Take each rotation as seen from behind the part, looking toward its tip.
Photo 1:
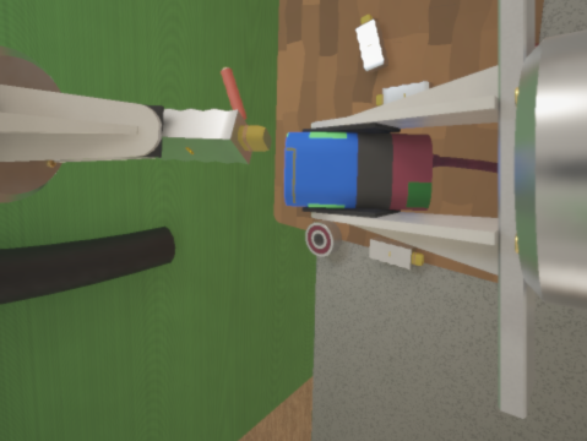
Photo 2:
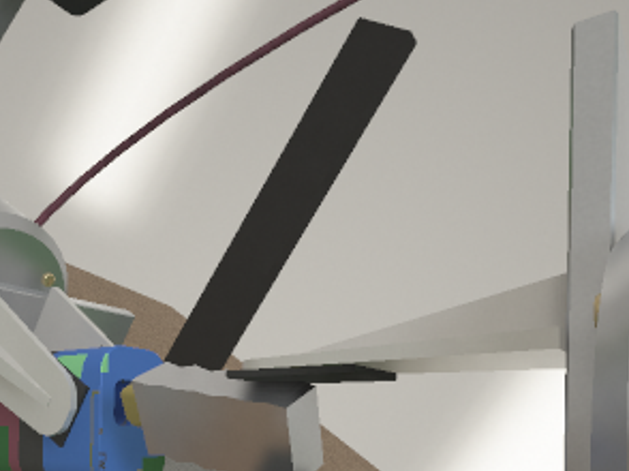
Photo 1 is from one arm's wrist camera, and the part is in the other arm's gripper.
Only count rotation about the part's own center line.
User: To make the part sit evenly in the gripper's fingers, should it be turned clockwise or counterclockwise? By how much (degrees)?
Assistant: clockwise, 26°

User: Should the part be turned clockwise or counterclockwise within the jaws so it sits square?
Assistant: clockwise
